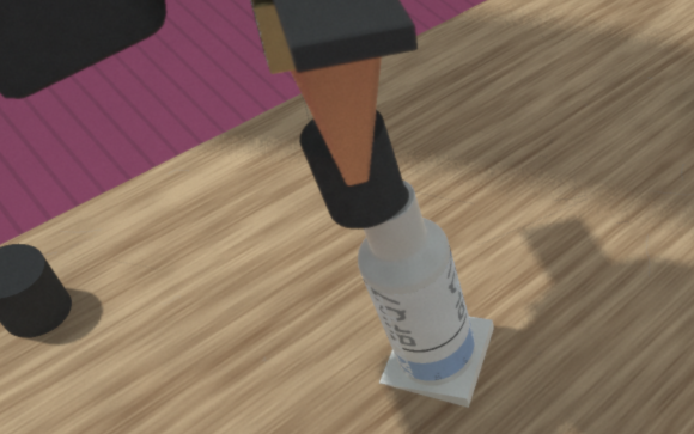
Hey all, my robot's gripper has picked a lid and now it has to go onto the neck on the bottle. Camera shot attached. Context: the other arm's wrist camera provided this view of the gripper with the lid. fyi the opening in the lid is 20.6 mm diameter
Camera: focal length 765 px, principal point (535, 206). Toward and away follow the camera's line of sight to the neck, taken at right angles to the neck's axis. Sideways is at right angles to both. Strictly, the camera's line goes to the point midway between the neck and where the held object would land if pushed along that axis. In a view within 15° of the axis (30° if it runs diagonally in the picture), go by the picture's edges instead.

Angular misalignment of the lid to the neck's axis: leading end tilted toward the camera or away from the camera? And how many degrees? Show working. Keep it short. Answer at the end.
If it were straight, the lid would be seen about 46° from end-on
It's seen about 50° from end-on
Its tail end leans 50 - 46 = 4° away from the camera, so its leading end points toward the camera
Final answer: Toward, 4 deg
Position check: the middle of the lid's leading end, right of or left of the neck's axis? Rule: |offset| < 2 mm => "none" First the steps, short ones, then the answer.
Leading end at (368, 201), neck at (384, 198)
Gap along the axis ≈ 1.0 mm
Pushed straight on, it lands at (368, 203)
Its miss has a component of 16.6 px left
Scale that way ≈ 3.16 px/mm
Offset = 16.6 / 3.16 = 5.3 mm
Final answer: Left
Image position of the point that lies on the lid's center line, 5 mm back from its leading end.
(363, 190)
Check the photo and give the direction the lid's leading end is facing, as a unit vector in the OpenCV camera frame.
[0.11, 0.71, 0.69]
